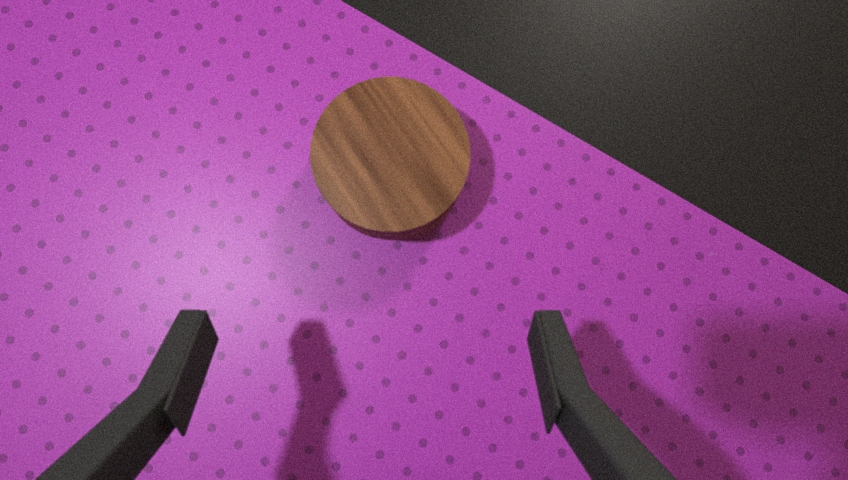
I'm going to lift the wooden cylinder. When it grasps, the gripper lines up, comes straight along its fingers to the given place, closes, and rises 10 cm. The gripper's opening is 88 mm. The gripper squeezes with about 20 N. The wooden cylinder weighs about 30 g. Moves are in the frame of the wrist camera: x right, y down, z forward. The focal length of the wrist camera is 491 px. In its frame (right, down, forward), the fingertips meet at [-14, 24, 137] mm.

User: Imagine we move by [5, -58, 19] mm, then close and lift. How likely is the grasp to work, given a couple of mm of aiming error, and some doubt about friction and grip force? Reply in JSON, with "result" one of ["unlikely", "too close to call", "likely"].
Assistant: {"result": "unlikely"}

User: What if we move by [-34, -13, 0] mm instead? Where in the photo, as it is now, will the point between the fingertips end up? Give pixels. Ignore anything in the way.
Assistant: [252, 279]

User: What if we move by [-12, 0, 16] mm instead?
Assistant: [339, 315]
